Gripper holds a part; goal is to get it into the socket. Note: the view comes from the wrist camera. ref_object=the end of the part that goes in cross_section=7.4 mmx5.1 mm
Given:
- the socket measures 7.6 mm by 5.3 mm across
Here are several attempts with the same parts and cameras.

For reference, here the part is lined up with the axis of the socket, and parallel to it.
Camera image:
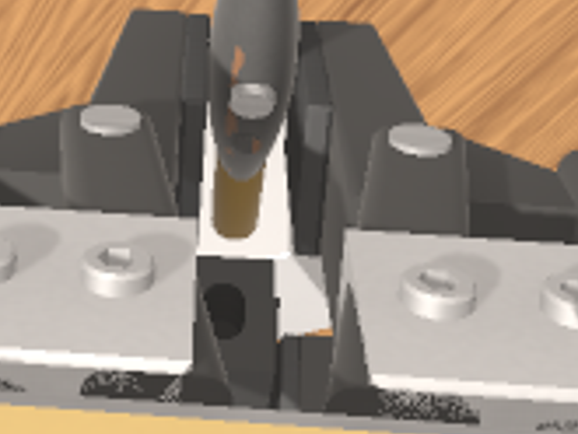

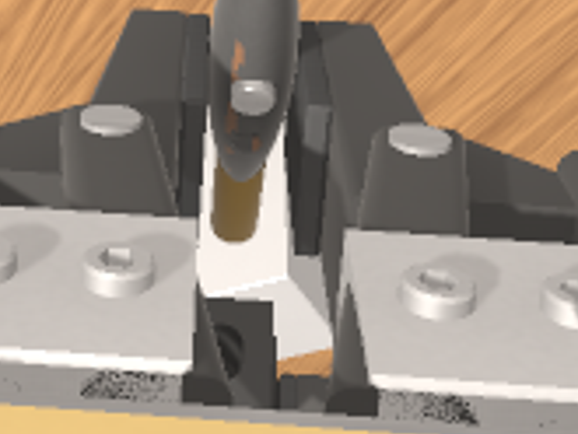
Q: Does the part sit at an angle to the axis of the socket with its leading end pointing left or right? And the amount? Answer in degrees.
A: 0°
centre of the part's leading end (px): (234, 215)
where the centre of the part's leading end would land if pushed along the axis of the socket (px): (220, 336)
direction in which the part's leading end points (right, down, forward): [-0.02, 0.68, 0.74]
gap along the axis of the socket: 28 mm

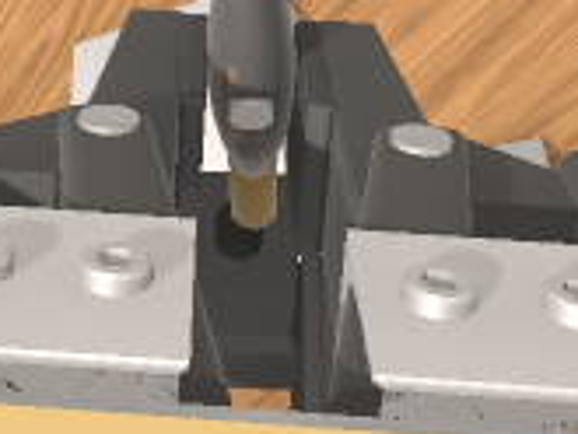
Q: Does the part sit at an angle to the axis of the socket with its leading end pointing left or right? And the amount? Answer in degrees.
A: 4° right
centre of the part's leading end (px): (253, 199)
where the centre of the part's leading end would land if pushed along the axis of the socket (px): (251, 218)
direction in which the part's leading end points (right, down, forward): [0.07, 0.59, 0.80]
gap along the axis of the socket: 4 mm

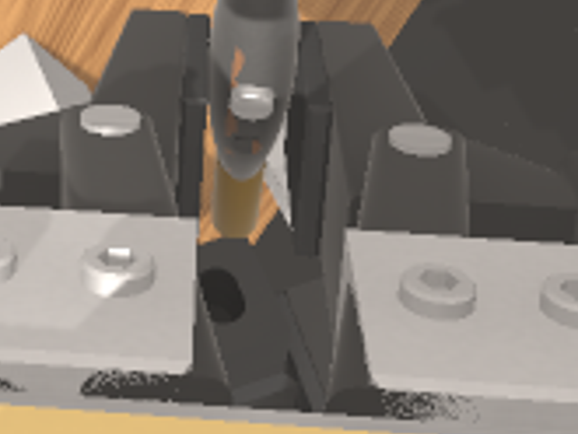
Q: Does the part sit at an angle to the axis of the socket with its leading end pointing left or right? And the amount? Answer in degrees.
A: 0°
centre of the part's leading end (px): (234, 210)
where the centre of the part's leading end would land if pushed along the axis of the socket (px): (224, 304)
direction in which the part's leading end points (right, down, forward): [-0.01, 0.65, 0.76]
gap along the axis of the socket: 22 mm

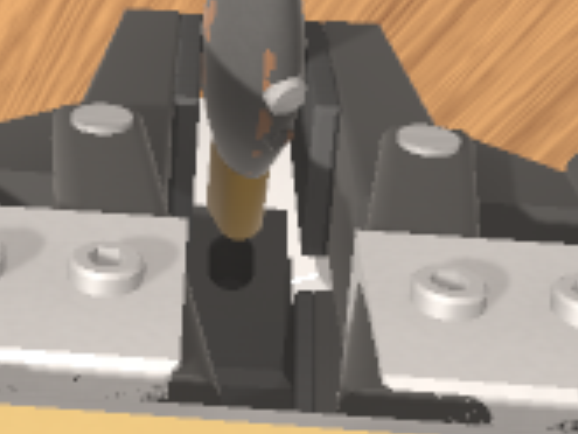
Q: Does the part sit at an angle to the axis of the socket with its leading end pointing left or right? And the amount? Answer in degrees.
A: 2° left
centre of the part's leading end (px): (234, 212)
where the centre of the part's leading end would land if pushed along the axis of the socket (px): (231, 260)
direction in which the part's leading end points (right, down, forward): [-0.01, 0.66, 0.75]
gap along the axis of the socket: 10 mm
